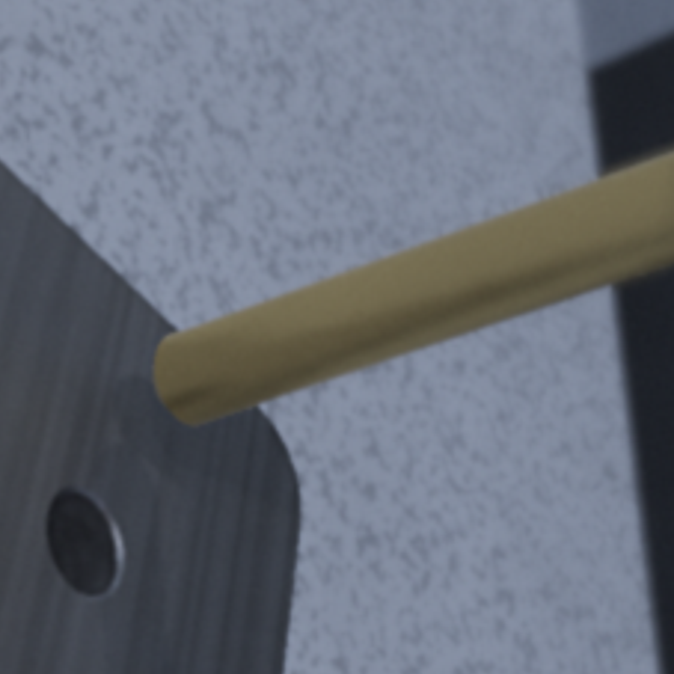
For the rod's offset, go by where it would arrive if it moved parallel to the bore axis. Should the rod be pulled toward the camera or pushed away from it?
pulled
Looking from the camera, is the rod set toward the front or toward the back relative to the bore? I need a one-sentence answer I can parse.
It is set toward the back.
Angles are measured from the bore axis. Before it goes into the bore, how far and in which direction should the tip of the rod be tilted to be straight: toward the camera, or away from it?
5° toward the camera
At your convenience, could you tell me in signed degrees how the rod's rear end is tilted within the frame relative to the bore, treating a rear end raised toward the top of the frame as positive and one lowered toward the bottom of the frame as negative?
-3°
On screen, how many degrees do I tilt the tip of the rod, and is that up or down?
3°, down
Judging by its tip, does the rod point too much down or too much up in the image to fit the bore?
up
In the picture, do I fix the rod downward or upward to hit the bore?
Fix it downward in the picture.
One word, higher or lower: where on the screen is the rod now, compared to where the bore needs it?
higher
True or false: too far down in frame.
False
